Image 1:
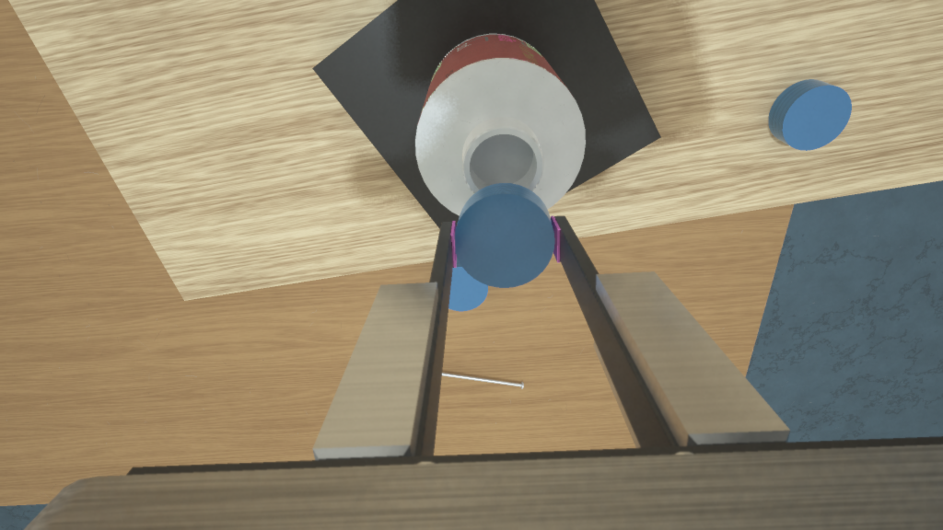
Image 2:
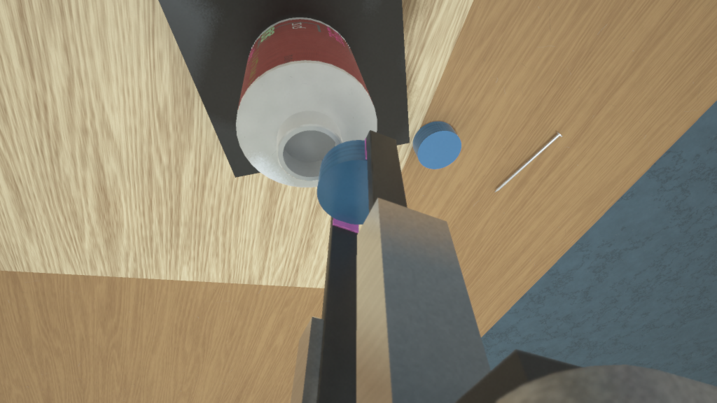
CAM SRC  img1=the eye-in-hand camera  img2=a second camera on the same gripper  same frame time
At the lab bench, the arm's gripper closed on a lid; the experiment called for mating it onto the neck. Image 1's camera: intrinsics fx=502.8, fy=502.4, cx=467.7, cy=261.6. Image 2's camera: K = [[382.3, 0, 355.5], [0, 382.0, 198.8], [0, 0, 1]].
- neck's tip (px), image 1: (503, 167)
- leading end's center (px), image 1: (504, 228)
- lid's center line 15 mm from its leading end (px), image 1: (504, 242)
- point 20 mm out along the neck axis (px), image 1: (506, 188)
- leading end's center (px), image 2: (358, 173)
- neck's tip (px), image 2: (311, 154)
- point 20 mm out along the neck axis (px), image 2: (313, 181)
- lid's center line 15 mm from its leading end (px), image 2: (358, 193)
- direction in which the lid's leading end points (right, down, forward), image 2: [0.02, -0.64, 0.77]
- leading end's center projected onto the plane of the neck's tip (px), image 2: (357, 167)
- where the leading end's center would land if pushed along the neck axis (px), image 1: (503, 223)
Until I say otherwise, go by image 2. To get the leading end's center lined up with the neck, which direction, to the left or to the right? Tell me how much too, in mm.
left, 19.8 mm
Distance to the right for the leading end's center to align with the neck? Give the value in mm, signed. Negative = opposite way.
-19.8
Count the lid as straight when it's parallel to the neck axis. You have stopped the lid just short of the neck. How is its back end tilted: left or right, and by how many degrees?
Left, 9.3°
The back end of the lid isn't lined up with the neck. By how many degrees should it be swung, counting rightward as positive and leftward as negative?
+9.3°
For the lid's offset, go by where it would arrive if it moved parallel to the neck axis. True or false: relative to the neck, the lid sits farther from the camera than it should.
True
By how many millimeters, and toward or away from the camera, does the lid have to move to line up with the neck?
11.5 mm toward the camera.
